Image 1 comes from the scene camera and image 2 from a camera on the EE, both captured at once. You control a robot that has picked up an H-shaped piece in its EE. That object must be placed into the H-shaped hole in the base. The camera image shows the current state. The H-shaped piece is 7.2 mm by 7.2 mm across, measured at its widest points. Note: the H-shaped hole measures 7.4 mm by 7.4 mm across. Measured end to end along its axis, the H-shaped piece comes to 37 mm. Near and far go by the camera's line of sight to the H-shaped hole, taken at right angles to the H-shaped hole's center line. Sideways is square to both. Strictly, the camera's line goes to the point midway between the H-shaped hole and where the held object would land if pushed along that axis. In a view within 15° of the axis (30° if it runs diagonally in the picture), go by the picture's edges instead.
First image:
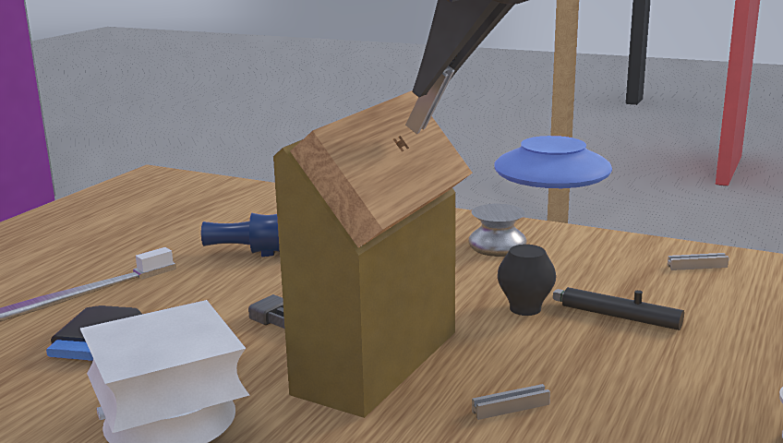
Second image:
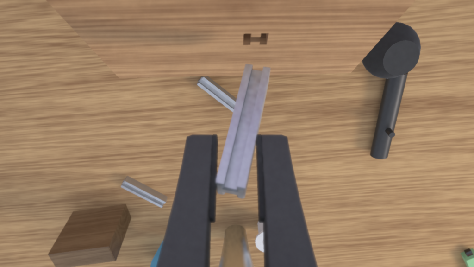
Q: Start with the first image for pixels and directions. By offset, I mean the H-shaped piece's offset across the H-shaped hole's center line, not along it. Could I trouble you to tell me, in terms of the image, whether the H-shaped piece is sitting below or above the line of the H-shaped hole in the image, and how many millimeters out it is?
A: Above, 2 mm

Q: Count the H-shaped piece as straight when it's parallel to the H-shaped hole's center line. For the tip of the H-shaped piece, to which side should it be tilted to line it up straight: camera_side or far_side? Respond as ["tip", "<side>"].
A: ["tip", "camera_side"]

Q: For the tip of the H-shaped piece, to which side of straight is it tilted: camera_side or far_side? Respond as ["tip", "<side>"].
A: ["tip", "far_side"]

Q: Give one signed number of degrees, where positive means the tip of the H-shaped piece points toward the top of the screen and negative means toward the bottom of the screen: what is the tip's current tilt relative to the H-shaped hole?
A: -18

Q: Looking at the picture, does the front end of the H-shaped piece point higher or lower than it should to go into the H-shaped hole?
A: lower
